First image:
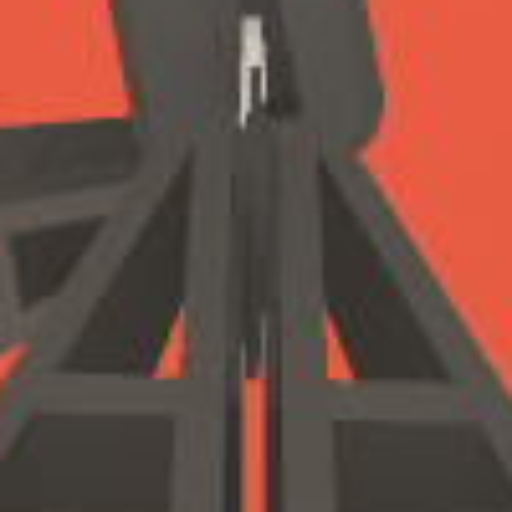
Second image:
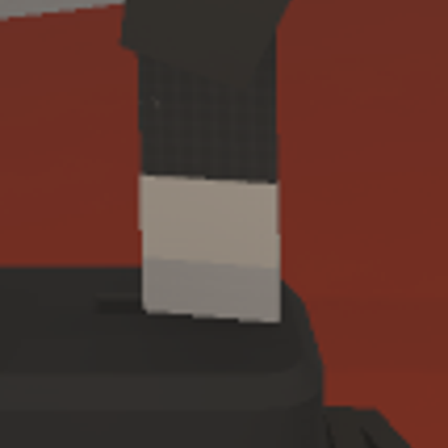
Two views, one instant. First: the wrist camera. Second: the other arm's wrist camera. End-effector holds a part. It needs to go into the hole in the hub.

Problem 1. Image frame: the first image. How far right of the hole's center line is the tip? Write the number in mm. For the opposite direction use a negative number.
-1.4
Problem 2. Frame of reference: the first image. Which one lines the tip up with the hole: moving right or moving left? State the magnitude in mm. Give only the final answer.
right, 1.4 mm
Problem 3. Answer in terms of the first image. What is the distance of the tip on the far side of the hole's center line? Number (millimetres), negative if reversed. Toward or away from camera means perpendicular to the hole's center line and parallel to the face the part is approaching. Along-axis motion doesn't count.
2.9
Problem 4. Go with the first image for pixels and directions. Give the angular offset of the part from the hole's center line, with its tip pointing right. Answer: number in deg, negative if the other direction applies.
-1
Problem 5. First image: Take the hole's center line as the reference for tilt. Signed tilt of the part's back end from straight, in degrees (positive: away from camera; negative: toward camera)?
-2°
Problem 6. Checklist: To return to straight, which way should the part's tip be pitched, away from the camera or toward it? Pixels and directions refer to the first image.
The tip should be pitched 2° toward the camera.
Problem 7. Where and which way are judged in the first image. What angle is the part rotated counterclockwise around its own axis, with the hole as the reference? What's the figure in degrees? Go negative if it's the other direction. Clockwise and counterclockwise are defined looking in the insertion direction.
-14
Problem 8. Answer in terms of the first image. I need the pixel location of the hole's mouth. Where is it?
(267, 43)
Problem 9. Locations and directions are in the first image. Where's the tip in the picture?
(249, 86)
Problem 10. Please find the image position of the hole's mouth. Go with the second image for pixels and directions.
(173, 303)
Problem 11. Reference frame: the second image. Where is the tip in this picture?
(211, 312)
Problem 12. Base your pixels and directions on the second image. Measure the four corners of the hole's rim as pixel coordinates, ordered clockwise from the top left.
(98, 295), (246, 295), (250, 312), (98, 312)
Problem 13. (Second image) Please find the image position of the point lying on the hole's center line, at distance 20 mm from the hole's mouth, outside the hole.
(175, 36)
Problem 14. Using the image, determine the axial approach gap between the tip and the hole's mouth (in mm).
0.3 mm
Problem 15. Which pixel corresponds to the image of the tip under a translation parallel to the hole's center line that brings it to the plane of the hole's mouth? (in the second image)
(211, 316)
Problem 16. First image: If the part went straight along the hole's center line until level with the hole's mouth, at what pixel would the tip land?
(249, 84)
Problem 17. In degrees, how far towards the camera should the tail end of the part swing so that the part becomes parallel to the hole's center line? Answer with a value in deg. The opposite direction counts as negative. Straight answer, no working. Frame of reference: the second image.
1
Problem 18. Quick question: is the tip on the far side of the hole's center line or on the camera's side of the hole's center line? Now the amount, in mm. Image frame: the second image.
camera's side, 1.6 mm
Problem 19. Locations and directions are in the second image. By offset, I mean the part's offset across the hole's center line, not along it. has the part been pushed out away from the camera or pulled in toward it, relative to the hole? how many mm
pulled in toward the camera, 1.6 mm
